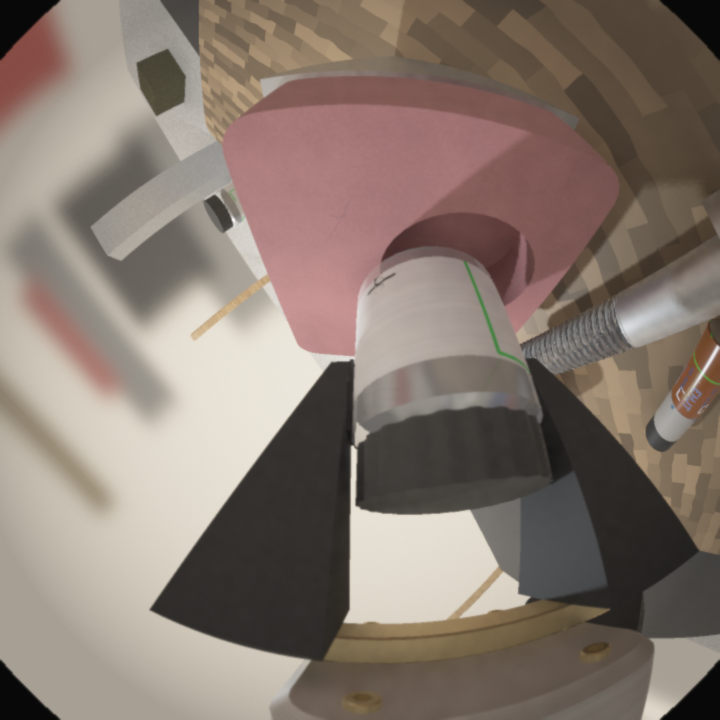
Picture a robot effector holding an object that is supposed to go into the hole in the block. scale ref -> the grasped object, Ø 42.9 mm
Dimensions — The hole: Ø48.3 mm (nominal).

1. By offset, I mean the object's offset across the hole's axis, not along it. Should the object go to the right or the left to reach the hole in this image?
The right
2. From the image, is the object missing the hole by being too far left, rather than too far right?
Yes
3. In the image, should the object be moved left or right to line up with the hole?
Right
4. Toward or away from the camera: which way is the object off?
Away from the camera
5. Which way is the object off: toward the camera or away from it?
Away from the camera, 5 mm.
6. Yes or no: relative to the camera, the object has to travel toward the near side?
Yes
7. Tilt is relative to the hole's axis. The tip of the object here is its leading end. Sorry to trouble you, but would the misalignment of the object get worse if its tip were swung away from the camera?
Yes
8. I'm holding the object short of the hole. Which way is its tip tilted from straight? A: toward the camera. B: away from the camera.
B
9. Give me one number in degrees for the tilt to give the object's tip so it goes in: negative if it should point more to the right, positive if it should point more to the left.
-7.3°
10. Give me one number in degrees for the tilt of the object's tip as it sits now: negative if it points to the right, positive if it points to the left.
+7.3°
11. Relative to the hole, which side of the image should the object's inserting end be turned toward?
Right
